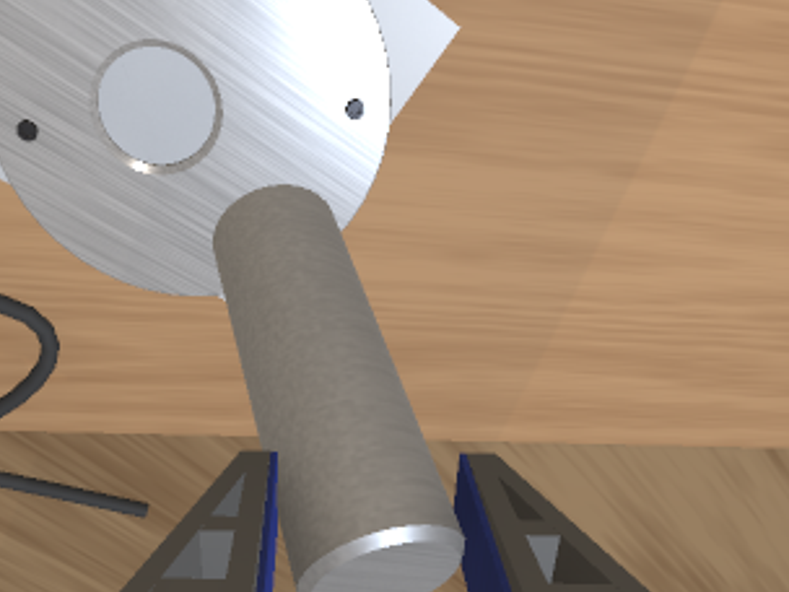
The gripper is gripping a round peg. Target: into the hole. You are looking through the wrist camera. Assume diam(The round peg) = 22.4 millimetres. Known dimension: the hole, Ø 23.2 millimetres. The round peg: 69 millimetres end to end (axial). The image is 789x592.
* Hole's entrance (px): (156, 110)
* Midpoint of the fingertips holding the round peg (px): (366, 489)
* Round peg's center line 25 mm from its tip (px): (305, 332)
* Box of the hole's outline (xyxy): [97, 47, 215, 167]
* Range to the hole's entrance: 16.4 cm
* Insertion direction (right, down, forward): [-0.12, -0.59, 0.80]
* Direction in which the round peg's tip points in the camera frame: [-0.23, -0.77, 0.60]
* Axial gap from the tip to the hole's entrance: 31.1 mm
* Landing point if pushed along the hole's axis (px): (261, 172)
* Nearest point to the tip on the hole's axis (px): (149, 163)
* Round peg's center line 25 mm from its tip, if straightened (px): (286, 300)
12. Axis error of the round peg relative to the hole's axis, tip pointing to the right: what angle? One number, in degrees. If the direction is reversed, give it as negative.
-7
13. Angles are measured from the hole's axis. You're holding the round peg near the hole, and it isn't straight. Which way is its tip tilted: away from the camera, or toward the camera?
toward
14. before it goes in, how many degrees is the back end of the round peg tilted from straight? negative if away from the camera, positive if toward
-15°
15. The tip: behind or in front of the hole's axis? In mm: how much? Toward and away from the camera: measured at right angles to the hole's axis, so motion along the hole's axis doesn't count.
12.9 mm behind
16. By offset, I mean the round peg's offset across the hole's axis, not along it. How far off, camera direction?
12.9 mm too far from the camera.
